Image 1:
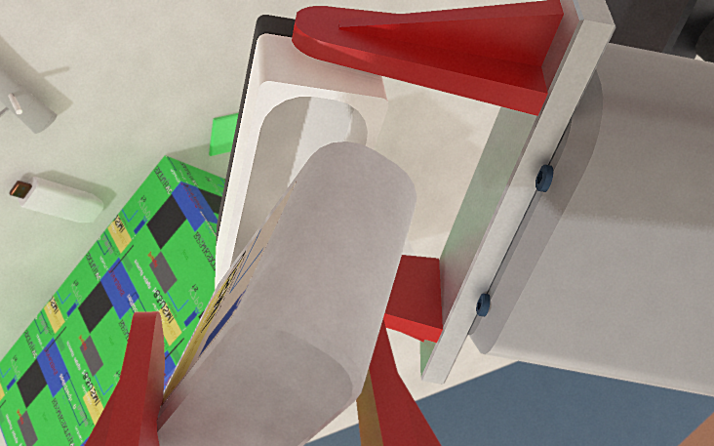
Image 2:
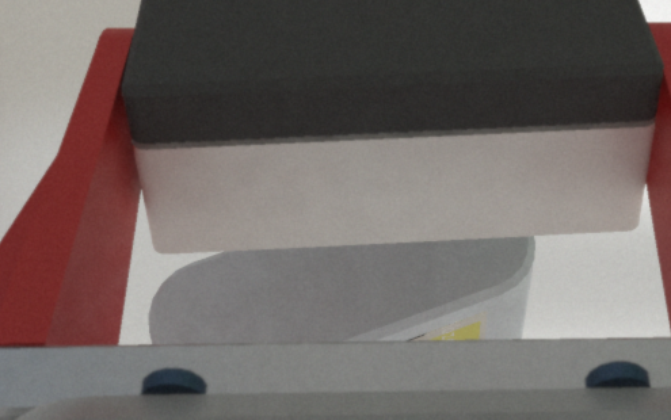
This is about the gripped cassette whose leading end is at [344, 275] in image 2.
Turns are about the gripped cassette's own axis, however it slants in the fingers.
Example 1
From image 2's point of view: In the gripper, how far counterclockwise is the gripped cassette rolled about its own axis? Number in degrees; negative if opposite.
28
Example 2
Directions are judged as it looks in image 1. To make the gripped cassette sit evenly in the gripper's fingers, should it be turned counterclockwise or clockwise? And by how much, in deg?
counterclockwise, 28°
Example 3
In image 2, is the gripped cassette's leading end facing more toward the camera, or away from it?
toward
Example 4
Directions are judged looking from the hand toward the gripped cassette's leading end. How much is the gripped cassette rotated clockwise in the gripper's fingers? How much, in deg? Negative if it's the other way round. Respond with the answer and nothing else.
28
